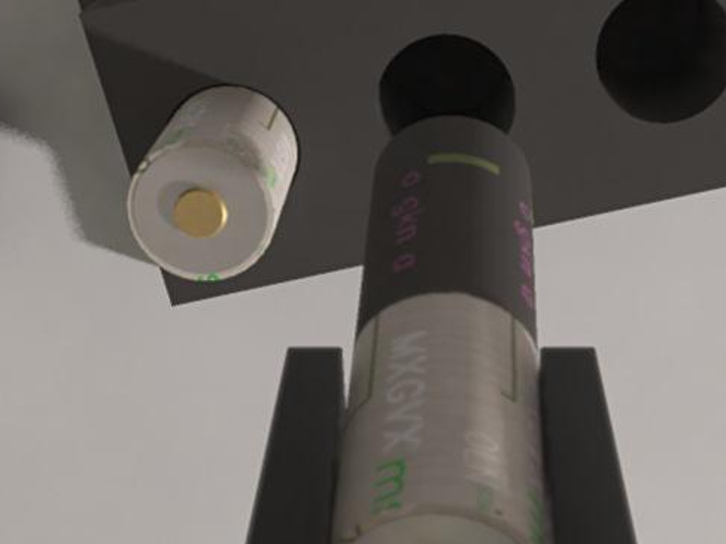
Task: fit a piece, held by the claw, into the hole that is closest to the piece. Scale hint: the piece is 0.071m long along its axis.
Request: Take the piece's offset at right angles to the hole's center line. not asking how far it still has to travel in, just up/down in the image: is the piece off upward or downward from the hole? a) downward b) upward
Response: a
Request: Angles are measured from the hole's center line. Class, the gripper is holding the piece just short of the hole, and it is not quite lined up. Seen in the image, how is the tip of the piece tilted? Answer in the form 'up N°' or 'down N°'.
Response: up 16°
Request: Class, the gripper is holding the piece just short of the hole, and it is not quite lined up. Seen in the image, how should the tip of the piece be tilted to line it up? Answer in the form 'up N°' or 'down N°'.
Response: down 16°
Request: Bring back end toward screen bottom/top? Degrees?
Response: Toward screen top, 16°
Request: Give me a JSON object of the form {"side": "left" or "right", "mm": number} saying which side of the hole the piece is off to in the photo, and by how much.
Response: {"side": "right", "mm": 0.7}
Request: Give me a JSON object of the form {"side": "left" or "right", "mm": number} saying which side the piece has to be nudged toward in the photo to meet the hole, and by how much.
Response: {"side": "left", "mm": 0.7}
